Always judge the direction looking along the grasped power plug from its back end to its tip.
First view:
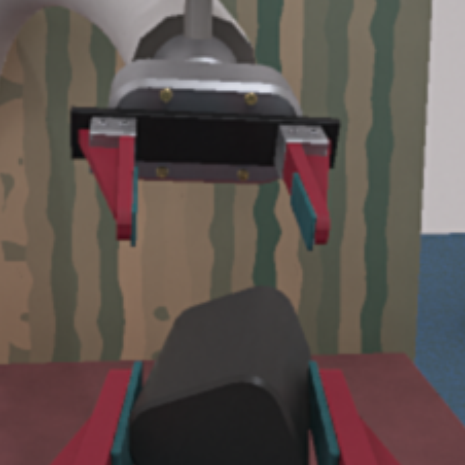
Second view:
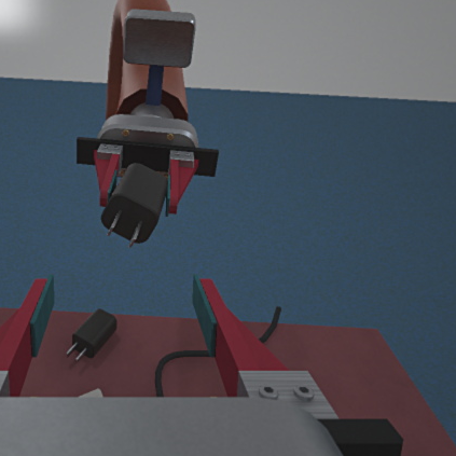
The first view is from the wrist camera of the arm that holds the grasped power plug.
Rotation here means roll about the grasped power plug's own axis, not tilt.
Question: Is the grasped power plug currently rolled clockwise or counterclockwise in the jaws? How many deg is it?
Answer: Counterclockwise, 21 deg

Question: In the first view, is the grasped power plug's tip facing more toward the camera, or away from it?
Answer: Away
